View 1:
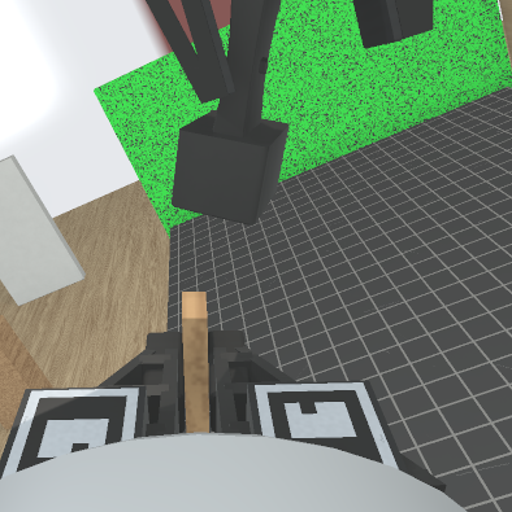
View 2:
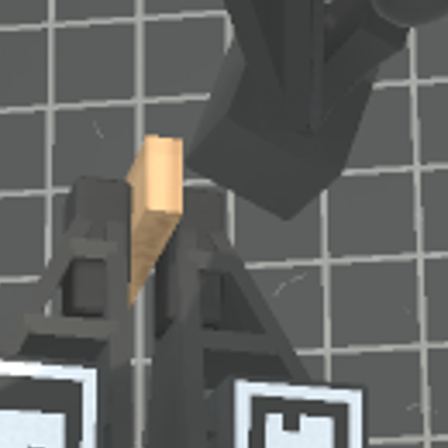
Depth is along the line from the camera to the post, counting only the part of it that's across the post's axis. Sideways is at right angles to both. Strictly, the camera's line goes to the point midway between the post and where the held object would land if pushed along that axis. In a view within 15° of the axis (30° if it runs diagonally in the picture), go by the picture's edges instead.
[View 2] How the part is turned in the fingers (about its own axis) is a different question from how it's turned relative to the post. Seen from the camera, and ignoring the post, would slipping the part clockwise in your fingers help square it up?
No
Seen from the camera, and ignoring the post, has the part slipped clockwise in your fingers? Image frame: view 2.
Yes
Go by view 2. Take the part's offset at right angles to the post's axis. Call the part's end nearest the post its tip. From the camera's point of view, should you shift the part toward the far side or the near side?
The far side
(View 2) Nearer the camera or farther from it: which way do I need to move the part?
Farther from it.
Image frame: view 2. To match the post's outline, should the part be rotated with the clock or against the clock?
against
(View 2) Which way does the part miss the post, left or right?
right
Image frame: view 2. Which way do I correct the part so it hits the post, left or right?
left
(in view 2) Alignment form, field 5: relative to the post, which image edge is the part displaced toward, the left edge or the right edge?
Right edge
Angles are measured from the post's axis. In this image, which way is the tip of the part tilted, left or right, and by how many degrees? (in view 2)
Left, 7.8 degrees
